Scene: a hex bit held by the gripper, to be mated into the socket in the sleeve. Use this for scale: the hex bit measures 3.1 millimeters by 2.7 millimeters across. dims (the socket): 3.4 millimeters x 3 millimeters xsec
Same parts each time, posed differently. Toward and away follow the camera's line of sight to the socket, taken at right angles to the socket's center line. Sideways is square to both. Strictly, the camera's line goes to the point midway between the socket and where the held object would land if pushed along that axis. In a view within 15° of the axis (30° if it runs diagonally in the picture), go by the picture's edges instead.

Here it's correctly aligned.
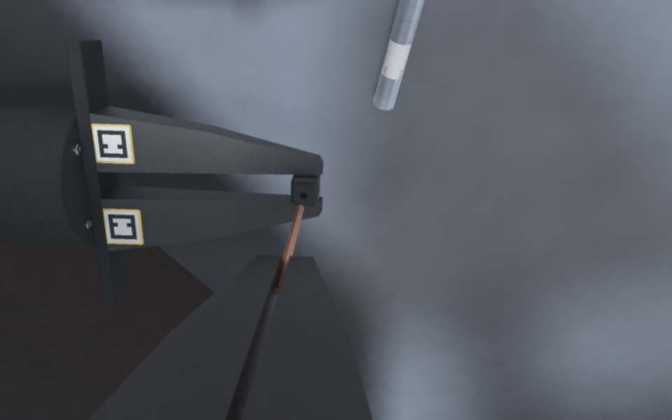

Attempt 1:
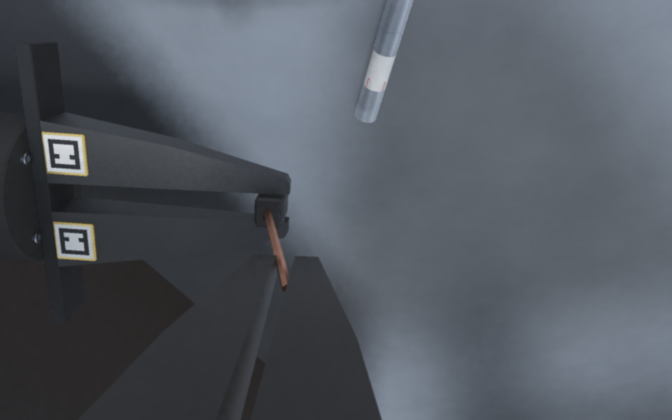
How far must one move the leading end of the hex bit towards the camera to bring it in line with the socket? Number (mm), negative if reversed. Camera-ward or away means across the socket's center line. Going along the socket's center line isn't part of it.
-2.5
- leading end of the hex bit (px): [267, 211]

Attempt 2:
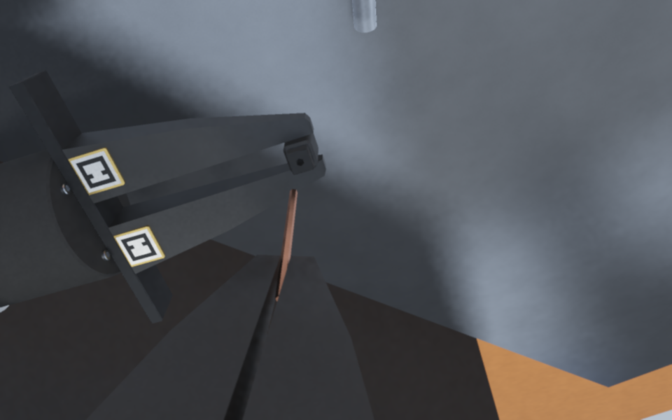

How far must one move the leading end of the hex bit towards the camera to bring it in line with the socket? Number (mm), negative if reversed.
9.7
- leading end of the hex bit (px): [293, 191]

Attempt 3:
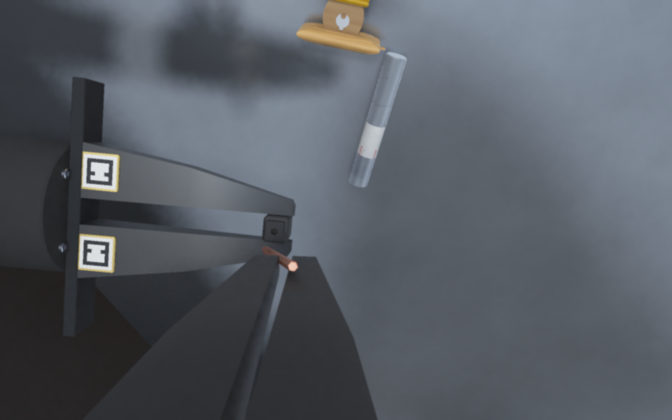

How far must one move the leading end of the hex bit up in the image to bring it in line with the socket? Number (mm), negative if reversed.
3.5
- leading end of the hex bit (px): [265, 249]

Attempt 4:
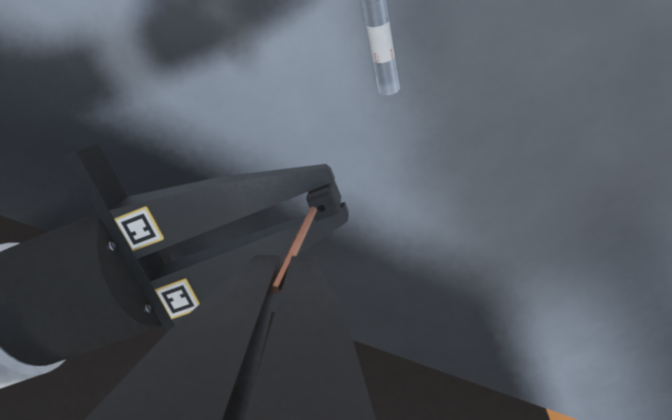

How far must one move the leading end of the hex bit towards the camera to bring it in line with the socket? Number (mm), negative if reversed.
-2.7
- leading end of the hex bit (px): [313, 209]

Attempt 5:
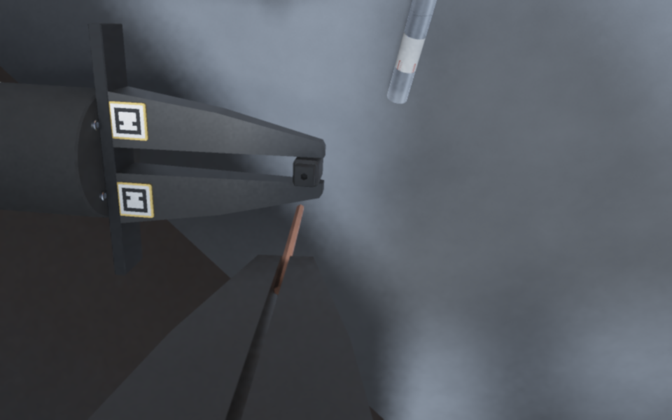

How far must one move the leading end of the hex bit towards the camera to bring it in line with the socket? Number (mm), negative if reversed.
3.3
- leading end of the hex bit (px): [300, 207]

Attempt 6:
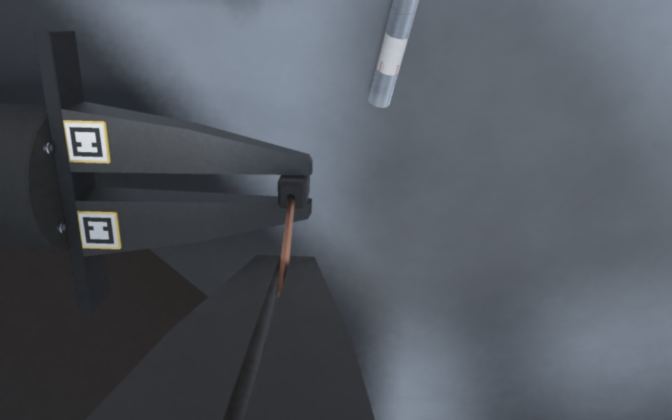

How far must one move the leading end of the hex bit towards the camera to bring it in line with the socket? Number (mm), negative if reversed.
1.0
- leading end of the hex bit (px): [291, 201]

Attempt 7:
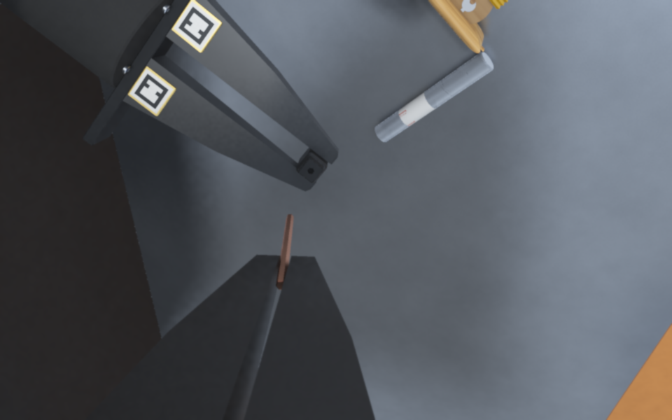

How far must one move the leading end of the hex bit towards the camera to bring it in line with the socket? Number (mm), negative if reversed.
7.0
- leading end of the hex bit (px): [290, 217]
